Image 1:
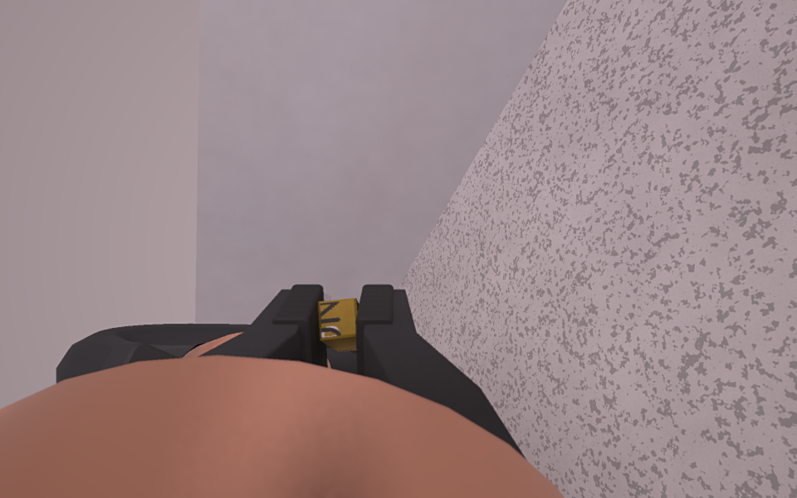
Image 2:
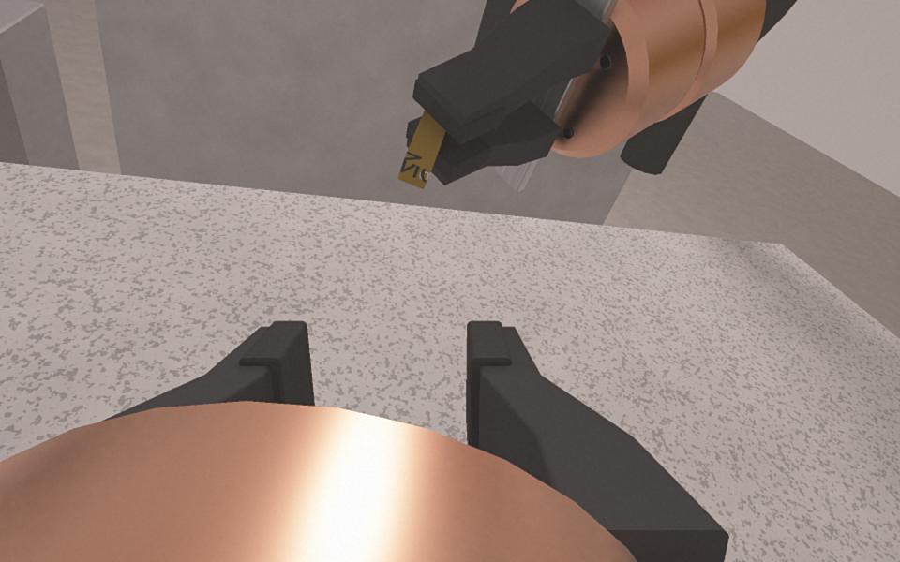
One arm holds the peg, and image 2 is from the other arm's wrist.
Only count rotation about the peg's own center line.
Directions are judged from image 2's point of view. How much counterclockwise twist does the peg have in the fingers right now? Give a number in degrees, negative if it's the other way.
-6
